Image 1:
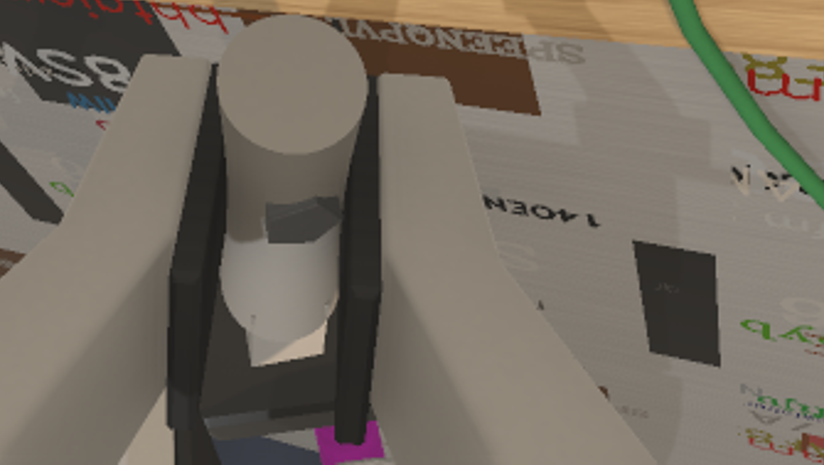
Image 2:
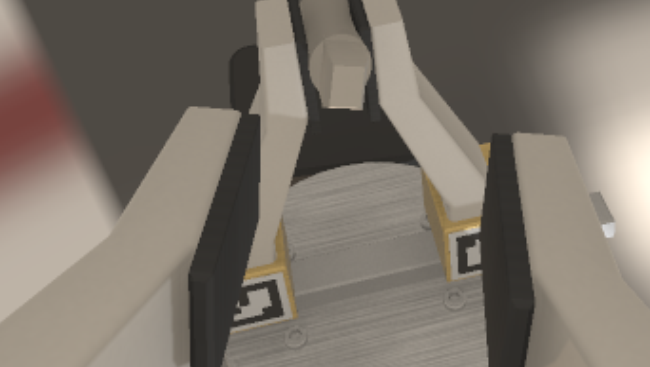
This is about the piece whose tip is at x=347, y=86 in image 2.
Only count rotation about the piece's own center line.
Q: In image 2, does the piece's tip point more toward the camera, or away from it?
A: Toward
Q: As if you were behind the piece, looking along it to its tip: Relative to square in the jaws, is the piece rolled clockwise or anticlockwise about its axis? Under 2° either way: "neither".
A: Anticlockwise
